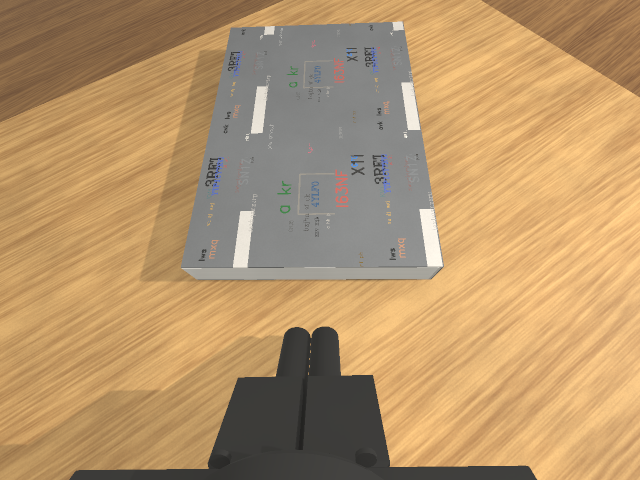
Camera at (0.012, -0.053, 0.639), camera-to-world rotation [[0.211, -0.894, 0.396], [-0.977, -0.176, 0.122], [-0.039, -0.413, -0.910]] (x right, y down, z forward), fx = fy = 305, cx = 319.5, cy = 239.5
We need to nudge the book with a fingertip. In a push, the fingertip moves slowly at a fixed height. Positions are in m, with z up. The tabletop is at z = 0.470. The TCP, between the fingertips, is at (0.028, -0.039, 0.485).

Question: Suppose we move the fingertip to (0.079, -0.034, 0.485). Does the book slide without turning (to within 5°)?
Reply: Yes

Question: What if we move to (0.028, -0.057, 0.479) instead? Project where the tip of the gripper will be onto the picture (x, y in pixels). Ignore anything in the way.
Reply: (347, 346)

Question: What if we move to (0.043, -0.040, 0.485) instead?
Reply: (319, 305)
